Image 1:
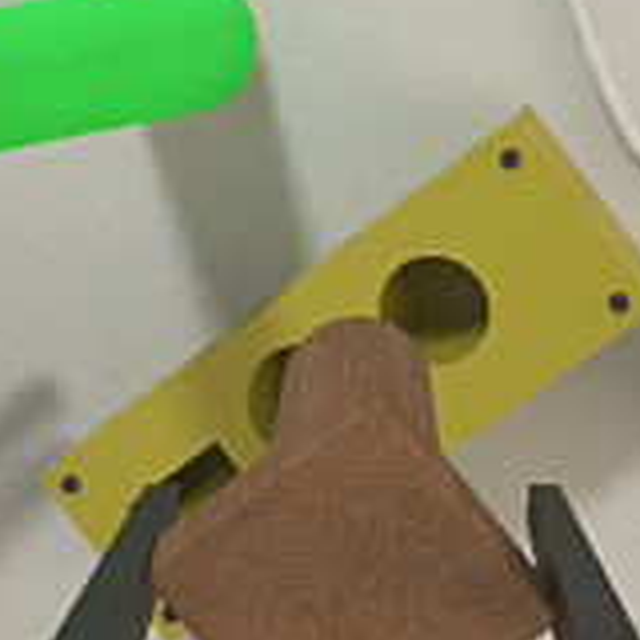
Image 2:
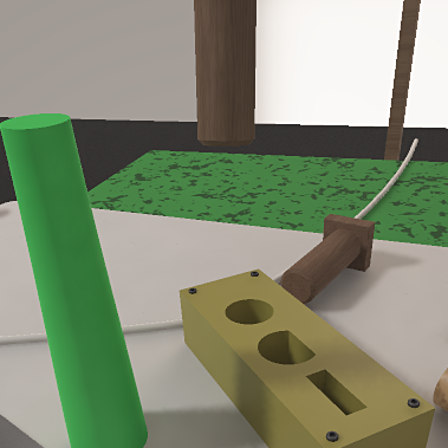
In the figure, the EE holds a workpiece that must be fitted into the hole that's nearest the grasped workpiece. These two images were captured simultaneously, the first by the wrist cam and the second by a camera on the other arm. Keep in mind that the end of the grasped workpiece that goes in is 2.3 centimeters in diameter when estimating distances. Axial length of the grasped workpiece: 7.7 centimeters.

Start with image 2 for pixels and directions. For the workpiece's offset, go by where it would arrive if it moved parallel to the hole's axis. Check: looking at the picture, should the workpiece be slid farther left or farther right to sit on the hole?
Farther right
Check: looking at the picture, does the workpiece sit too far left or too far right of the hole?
Too far left
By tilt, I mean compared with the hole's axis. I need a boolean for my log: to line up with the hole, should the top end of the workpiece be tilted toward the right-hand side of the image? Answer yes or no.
no
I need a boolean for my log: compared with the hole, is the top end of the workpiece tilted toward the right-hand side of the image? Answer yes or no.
yes
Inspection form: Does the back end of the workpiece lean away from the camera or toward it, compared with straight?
The back end leans 10° away from the camera.
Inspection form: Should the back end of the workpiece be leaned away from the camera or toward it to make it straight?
The back end should be leaned 10° toward the camera.
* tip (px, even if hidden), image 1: (357, 383)
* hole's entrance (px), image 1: (433, 310)
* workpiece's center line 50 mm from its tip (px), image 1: (354, 503)
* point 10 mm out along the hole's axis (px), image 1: (426, 322)
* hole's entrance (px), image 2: (249, 311)
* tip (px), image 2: (226, 144)
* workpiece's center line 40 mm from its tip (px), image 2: (225, 29)
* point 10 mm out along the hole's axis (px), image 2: (248, 293)
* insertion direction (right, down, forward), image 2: [0.05, 0.81, 0.58]
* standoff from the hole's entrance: 78 mm
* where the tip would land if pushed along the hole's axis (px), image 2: (233, 310)
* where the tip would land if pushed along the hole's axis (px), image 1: (430, 274)
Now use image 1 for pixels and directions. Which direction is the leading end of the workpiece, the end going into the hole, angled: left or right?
left
